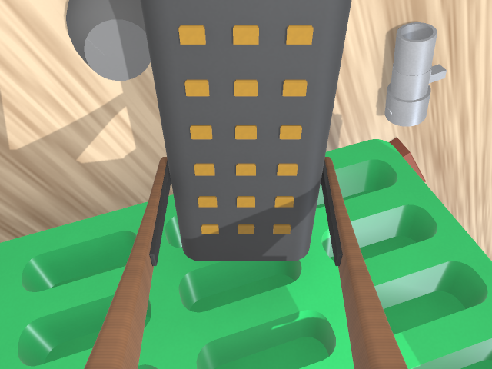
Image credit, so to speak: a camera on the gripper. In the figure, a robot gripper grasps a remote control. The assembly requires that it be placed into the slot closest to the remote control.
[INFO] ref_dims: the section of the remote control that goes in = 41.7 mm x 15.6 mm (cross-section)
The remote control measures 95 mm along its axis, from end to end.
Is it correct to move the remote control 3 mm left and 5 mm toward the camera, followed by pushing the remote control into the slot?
No. Tilt the remote control's rear end 4.6 deg left, pivoting on its leading end. Turn it 17.4 deg counterclockwise, as seen from its rear end. Then make that move, and push it straight in.
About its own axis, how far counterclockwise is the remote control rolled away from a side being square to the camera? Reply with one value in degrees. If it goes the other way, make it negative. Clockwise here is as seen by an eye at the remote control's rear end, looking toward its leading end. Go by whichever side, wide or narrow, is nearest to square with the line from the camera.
0.0
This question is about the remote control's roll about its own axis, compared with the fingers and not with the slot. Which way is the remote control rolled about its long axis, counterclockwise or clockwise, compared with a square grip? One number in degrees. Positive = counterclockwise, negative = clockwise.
0.0
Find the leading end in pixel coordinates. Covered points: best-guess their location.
[246, 243]
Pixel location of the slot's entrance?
[240, 276]
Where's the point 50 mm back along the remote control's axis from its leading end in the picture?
[246, 121]
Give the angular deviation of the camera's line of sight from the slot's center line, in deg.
32.0 deg
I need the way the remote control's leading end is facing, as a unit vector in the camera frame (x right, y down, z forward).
[0.00, 0.70, 0.71]
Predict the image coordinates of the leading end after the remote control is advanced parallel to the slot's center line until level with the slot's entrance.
[248, 263]
